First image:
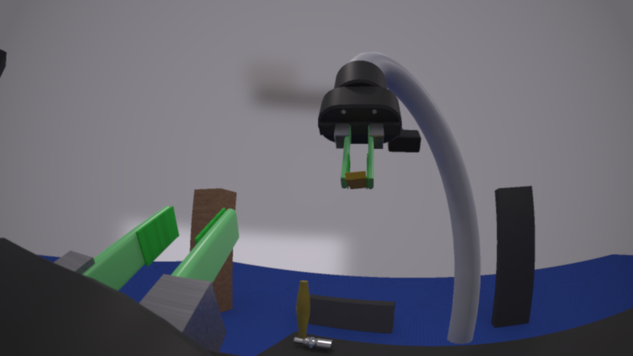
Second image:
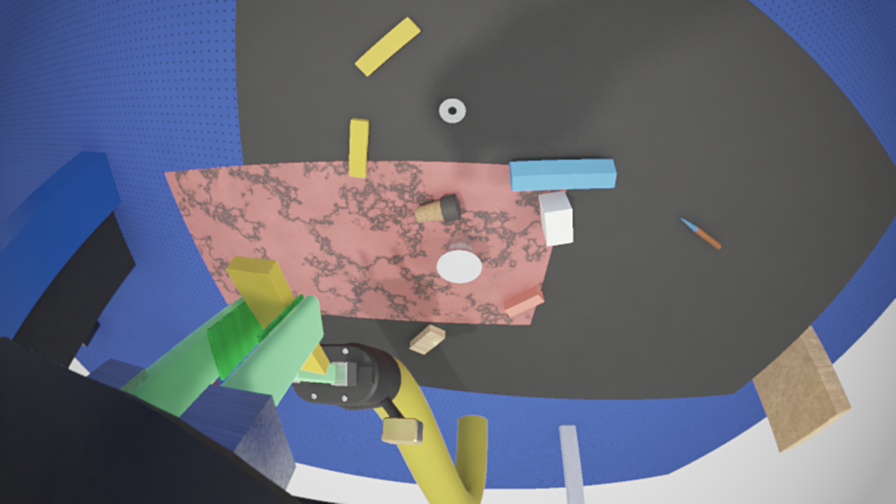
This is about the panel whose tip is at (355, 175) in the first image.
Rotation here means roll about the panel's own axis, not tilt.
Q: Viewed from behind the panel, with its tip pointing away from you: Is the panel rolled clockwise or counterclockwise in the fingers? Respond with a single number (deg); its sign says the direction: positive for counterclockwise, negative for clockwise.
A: -6.7
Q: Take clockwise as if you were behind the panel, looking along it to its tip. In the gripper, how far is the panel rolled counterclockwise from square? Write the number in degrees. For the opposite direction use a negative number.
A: -6.7
